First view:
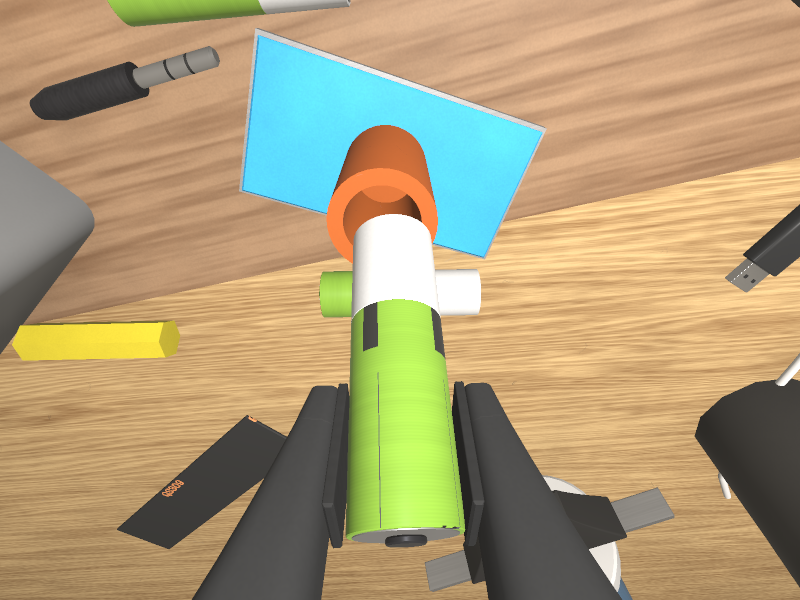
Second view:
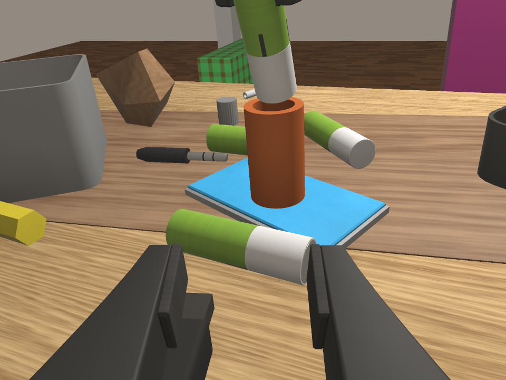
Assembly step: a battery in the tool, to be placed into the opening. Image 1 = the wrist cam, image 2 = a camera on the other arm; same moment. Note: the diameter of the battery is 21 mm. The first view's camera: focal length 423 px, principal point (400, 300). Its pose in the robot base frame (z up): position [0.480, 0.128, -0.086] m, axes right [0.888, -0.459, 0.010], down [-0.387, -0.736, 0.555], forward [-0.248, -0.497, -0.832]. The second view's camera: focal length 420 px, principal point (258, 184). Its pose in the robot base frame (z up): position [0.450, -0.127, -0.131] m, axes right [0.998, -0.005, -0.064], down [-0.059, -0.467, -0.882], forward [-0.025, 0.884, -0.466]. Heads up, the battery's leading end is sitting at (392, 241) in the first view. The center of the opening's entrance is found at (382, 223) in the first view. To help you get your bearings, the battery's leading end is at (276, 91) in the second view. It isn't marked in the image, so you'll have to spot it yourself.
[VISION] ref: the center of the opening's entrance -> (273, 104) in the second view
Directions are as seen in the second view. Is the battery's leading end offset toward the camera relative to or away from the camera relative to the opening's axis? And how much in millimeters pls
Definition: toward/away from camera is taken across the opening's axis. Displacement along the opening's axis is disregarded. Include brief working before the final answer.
The second view: tip at (276, 91), opening at (273, 104)
The first view: tip at (392, 241), opening at (382, 223)
Let g be the gap along the axis, d the offset away from the second view's camera, and s the offset to the right in the second view
s ≈ 1.8 mm
In the second view it looks 6.6 mm out along the axis: 0.95 g + 0.3 d = 6.6
In the first view it looks 4.6 mm out along the axis: 0.4 g - 0.79 d - 0.46 s = 4.6
Solving: g = 7.9 mm, d = -2.9 mm
So: Toward, 2.9 mm

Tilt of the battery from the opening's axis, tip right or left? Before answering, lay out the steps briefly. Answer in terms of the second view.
Tip at (276, 91)
30 mm back along its center line: (265, 37)
If it were straight, that would be at (273, 28)
The difference has a component of 8.0 px left
At about 2.15 px/mm, that's 8.0 / 2.15 = 3.7 mm
Its back end leans asin(3.7 / 30) = 7° that way, so its tip points right
So: Right

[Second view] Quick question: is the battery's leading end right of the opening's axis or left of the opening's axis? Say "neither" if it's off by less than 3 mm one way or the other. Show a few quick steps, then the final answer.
Tip at (276, 91), opening at (273, 104)
Gap along the axis ≈ 7.8 mm
Pushed straight in, it lands at (277, 106)
Its miss has a component of 3.4 px right
Scale that way ≈ 1.92 px/mm
Offset = 3.4 / 1.92 = 1.8 mm
So: neither

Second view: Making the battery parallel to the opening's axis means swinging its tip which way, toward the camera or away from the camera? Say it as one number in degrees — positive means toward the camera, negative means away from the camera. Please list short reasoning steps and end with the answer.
If it were straight, the battery would be seen about 74° from end-on
It's seen about 55° from end-on
Its back end leans 74 - 55 = 19° toward the camera, so its tip points away from the camera
So: 19

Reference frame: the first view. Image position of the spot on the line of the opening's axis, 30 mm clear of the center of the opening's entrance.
(379, 278)

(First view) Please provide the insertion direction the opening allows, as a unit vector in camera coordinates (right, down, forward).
[-0.01, -0.56, 0.83]

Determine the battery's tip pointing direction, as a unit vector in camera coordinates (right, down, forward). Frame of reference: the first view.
[-0.04, -0.82, 0.58]

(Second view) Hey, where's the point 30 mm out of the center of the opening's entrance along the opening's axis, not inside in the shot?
(270, 45)

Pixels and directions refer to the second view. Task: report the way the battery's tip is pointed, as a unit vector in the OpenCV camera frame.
[0.19, 0.66, 0.73]

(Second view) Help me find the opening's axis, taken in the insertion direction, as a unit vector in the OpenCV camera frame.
[0.06, 0.88, 0.47]

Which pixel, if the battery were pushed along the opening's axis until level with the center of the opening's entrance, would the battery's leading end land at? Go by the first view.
(392, 229)

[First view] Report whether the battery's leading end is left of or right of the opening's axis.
Right

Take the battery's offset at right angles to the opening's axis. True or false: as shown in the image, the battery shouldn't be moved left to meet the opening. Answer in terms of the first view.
False
